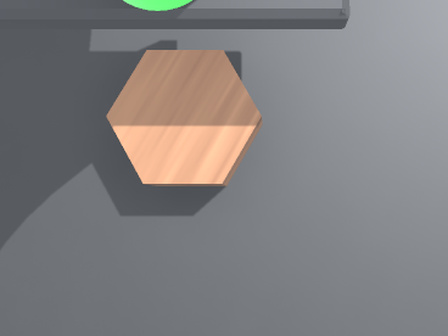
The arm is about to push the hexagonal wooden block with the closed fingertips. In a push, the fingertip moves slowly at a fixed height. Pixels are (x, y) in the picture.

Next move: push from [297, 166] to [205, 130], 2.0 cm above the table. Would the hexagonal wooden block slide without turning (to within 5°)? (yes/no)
yes
